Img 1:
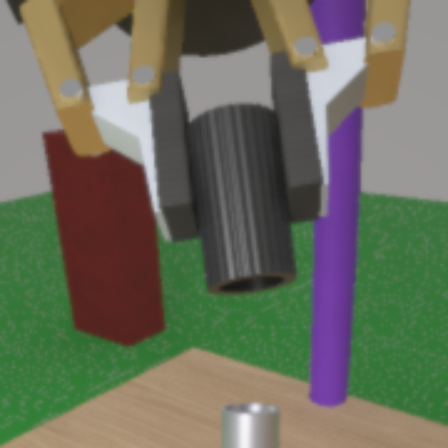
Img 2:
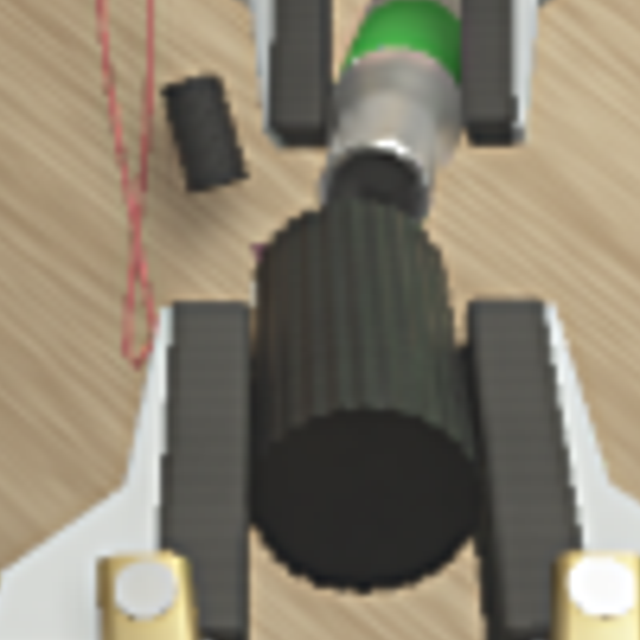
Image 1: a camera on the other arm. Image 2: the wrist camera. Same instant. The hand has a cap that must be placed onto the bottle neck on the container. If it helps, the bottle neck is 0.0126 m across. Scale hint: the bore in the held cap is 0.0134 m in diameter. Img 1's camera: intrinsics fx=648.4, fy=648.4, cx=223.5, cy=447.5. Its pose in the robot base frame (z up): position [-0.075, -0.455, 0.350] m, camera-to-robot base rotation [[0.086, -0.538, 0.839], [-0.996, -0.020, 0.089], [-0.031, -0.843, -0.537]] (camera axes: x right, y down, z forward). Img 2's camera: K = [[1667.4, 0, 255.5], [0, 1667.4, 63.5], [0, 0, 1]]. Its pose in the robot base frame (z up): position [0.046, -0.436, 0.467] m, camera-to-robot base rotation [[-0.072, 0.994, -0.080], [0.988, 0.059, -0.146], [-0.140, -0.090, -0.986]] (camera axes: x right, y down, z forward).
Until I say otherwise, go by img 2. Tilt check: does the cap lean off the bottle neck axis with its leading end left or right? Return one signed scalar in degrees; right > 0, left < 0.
-10

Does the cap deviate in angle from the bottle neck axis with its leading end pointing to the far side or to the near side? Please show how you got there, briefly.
If it were straight, the cap would be seen about 23° from end-on
It's seen about 32° from end-on
Its tail end leans 32 - 23 = 9° to the far side, so its leading end points to the near side
=> Near side

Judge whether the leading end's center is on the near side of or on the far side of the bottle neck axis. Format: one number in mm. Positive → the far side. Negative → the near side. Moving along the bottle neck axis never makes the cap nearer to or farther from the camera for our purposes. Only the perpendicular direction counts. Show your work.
Img 2: leading end at (349, 283), bottle neck at (373, 195)
Img 1: leading end at (252, 284), bottle neck at (250, 408)
Let g be the gap along the axis, d the offset away from img 2's camera, and s the offset to the right in img 2
s ≈ 0.0 mm
In img 2 it looks 8.7 mm out along the axis: 0.34 g + 0.94 d = 8.7
In img 1 it looks 24.9 mm out along the axis: 0.99 g + 0.16 d + 0.04 s = 24.9
Solving: g = 25.1 mm, d = 0.2 mm
=> +0.2
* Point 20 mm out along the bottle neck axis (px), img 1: (251, 311)
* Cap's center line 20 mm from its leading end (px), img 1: (239, 184)
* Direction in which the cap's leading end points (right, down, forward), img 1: [0.13, 0.99, 0.04]
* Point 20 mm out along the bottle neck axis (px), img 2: (355, 262)
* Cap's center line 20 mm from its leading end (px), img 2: (359, 411)
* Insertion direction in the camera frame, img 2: [0.16, -0.25, 0.96]
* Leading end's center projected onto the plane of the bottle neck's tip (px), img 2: (373, 196)
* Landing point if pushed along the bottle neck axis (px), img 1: (250, 407)

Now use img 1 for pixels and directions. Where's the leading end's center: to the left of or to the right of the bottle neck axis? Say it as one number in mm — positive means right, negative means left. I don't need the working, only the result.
0.0
